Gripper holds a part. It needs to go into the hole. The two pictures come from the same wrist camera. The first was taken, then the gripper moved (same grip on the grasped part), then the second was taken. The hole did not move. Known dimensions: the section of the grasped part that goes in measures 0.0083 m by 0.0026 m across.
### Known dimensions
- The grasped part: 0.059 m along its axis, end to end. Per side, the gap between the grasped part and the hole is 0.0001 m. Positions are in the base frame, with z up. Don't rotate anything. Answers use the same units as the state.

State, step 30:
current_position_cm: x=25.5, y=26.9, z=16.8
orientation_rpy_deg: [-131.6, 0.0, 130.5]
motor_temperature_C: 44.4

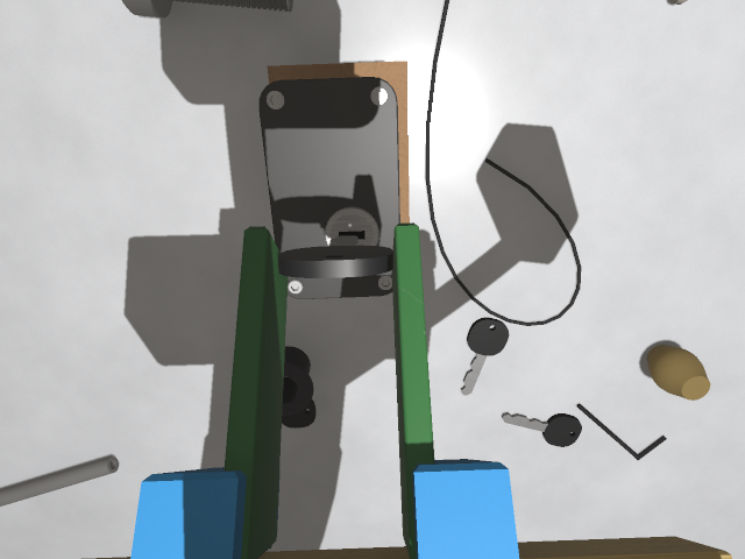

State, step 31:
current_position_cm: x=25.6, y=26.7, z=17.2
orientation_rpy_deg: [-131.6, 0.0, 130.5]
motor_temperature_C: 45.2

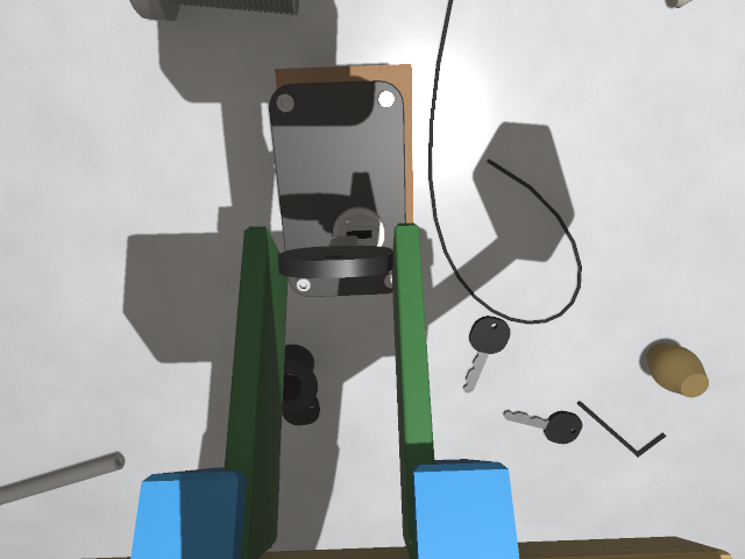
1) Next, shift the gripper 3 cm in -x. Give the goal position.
x=22.6, y=26.7, z=17.2
